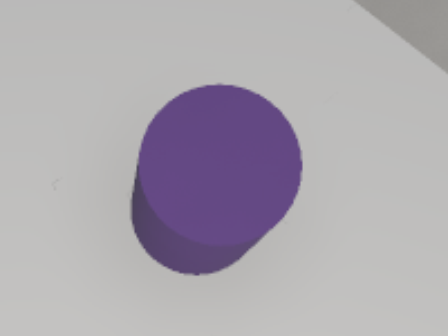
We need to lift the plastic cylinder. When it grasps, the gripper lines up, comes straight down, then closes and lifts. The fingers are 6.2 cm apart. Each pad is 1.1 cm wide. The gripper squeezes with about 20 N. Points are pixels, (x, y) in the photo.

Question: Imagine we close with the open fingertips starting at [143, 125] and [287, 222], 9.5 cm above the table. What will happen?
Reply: It's held firmly, and lifts cleanly.
